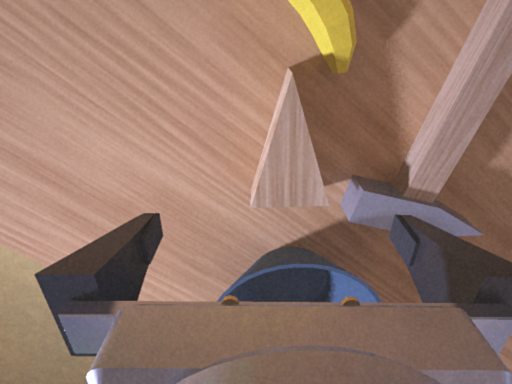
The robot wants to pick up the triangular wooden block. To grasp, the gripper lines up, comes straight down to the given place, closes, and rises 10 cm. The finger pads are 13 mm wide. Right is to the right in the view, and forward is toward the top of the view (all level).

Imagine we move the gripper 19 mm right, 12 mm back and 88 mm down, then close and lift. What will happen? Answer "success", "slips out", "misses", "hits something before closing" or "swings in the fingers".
misses

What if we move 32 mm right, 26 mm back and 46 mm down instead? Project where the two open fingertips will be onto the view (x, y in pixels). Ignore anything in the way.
(236, 217) and (404, 218)

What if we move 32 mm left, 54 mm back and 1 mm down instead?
(118, 302) and (312, 303)

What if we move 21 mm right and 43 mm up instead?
(188, 294) and (500, 296)

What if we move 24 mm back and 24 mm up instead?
(154, 299) and (401, 301)

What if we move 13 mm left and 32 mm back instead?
(146, 274) and (354, 276)

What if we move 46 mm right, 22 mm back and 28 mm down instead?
(259, 228) and (443, 229)

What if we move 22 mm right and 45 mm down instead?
(219, 182) and (399, 183)

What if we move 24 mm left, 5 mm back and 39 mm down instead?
(140, 193) and (323, 194)
